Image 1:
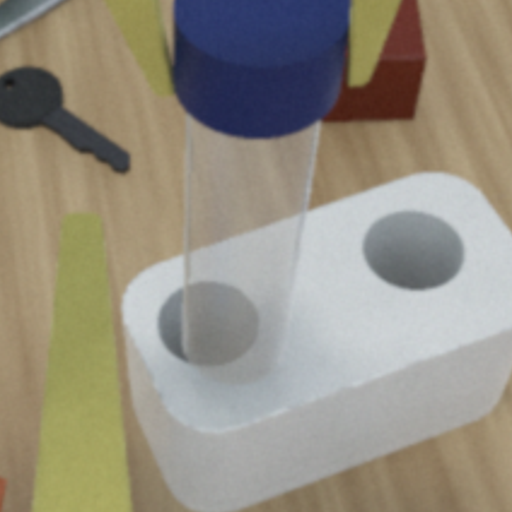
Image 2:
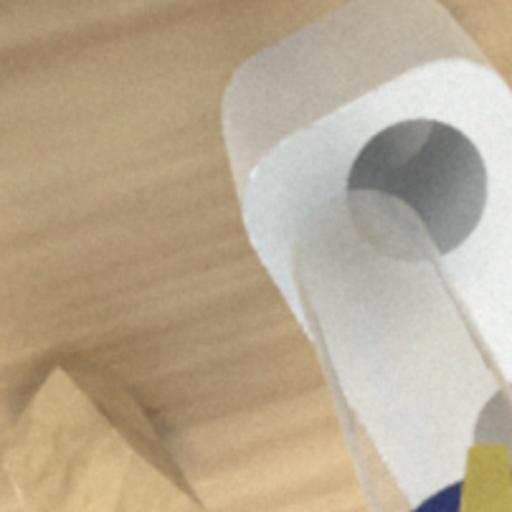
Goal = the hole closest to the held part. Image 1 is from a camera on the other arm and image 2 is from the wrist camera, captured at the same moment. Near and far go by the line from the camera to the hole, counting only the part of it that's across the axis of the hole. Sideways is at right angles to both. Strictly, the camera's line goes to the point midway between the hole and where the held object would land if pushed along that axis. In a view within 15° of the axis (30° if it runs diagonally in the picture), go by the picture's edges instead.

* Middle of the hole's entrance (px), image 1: (208, 322)
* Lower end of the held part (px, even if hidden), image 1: (233, 343)
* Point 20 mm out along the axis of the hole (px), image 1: (208, 271)
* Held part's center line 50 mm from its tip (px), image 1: (246, 190)
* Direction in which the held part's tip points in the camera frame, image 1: [0.06, 0.56, 0.83]
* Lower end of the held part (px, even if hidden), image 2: (360, 256)
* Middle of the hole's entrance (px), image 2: (418, 192)
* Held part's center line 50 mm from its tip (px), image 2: (436, 433)
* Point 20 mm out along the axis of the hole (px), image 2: (445, 244)
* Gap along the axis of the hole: 9.1 mm
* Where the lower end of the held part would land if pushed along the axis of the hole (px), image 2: (350, 233)
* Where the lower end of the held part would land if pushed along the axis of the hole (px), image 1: (233, 365)

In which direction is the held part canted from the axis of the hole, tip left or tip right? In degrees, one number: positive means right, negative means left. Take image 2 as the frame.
-1

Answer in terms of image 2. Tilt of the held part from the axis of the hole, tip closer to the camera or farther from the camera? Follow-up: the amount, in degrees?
Closer, 2 degrees

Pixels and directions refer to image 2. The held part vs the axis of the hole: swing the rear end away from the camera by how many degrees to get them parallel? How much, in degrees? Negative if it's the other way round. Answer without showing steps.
-2

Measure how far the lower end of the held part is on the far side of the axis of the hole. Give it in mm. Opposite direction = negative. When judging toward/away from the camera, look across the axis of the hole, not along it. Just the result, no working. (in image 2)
1.2

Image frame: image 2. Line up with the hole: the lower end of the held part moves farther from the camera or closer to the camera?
Closer

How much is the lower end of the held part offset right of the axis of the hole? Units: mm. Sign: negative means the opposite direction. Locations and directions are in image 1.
5.7
